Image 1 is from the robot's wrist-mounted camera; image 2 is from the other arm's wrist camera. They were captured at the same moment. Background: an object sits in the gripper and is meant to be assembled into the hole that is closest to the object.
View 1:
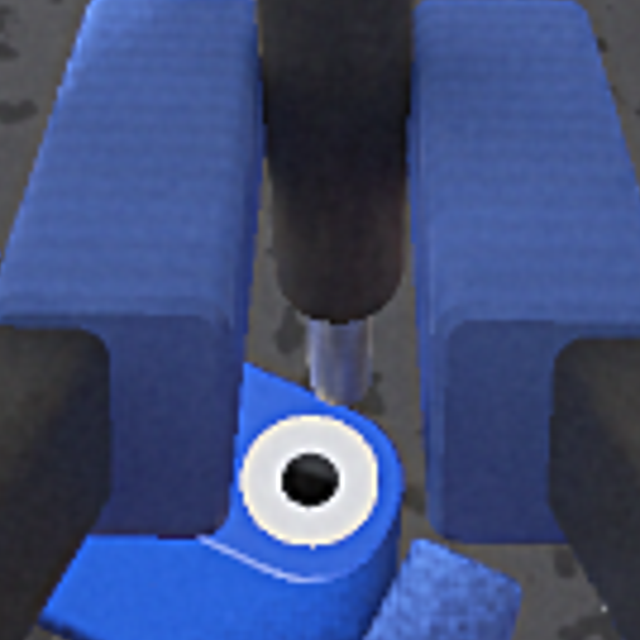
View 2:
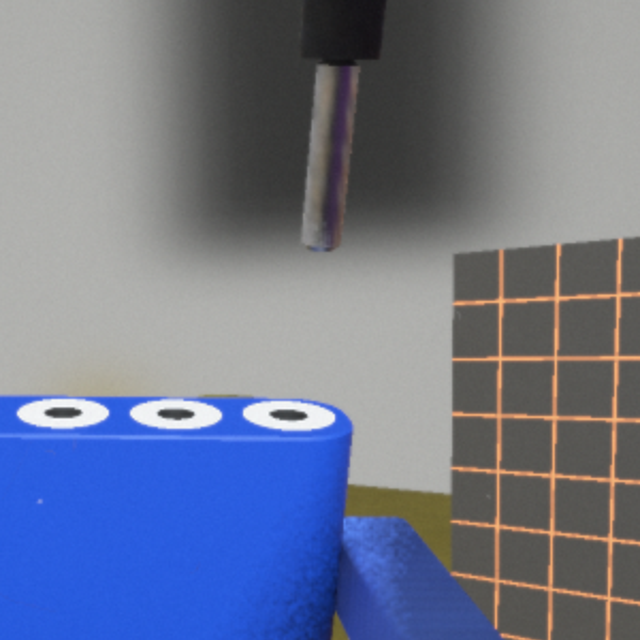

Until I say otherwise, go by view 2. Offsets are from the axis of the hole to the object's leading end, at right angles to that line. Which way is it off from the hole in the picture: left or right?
Right
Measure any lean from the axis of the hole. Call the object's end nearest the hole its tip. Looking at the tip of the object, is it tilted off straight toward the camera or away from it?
Away
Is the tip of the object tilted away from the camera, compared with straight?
Yes
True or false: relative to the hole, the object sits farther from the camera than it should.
True
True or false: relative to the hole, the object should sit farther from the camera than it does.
False
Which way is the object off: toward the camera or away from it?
Away from the camera, 1.0 mm.
